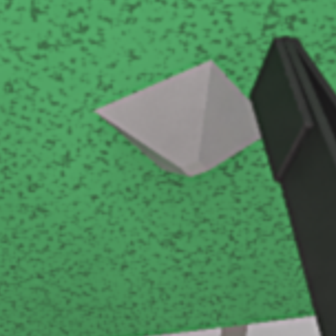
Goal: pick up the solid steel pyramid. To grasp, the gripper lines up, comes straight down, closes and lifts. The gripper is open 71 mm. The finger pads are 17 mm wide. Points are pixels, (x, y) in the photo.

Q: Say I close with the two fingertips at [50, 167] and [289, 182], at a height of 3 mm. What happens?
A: It slips out of the fingers as they lift.
